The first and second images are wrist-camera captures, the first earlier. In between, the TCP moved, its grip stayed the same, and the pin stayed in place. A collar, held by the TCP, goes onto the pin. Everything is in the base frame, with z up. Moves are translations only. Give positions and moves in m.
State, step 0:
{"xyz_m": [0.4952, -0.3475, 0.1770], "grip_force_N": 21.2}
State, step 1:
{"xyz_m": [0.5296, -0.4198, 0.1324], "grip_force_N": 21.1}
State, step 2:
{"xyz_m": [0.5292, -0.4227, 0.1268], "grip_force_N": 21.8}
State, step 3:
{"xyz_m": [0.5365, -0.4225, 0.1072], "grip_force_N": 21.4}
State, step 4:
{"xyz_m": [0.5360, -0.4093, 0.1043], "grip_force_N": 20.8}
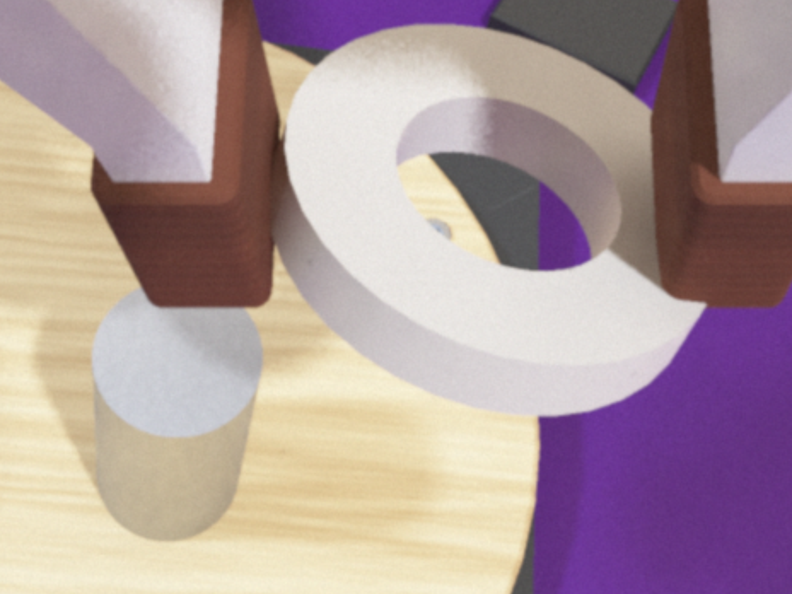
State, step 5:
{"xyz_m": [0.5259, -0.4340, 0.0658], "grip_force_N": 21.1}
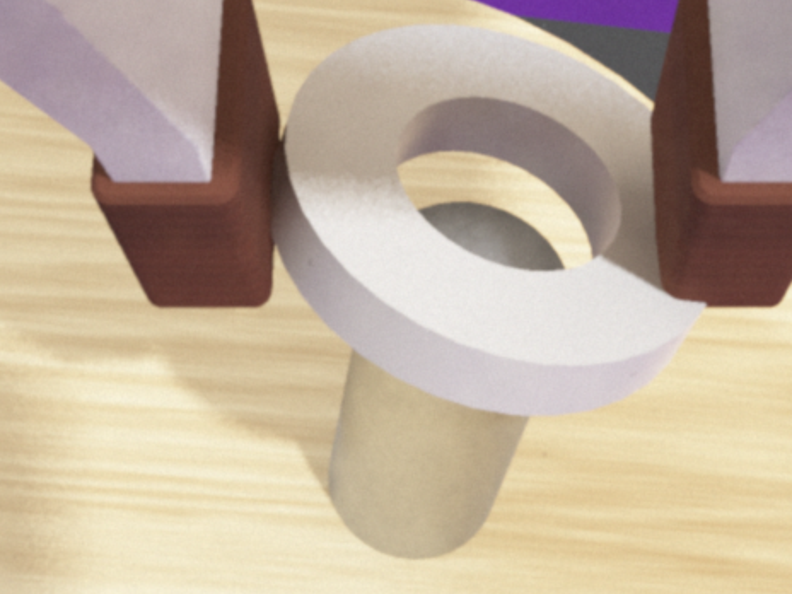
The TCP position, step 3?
[0.5365, -0.4225, 0.1072]
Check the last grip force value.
21.1 N
